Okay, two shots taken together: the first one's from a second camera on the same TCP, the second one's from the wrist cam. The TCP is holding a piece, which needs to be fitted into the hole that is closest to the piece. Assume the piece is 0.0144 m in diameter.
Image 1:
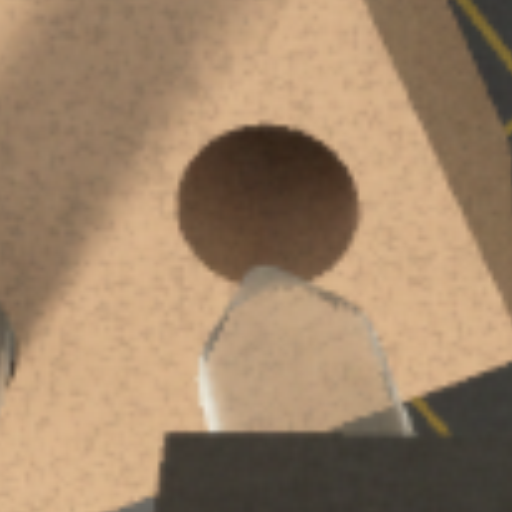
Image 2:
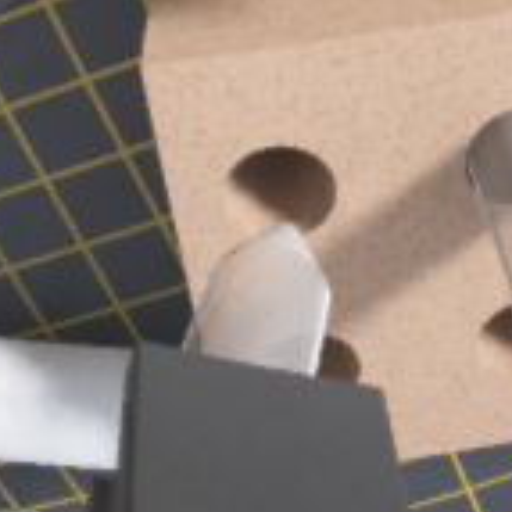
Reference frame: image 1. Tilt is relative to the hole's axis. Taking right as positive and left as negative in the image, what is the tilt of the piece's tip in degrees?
-11°

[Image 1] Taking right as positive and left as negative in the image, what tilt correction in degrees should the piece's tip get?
11°

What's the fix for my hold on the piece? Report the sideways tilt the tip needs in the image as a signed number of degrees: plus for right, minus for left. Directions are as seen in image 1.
11°

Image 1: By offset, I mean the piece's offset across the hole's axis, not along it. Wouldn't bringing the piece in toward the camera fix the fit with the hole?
Yes

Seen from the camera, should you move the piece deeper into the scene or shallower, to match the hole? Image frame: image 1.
Shallower
